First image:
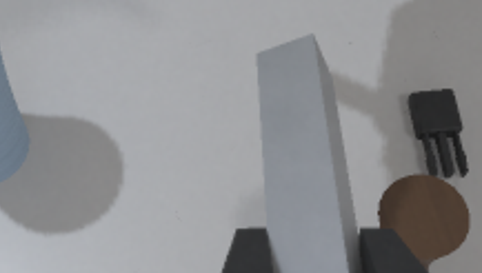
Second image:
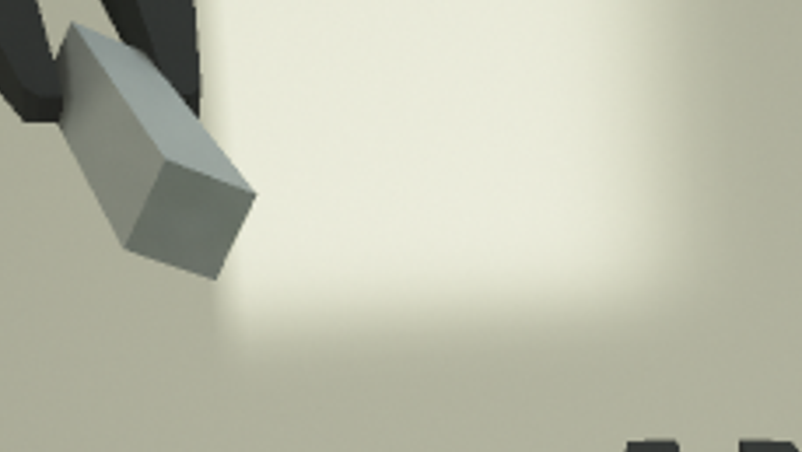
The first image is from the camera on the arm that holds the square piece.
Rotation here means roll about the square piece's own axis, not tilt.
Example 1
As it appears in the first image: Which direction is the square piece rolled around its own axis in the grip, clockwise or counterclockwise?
counterclockwise

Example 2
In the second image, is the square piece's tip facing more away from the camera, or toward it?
toward
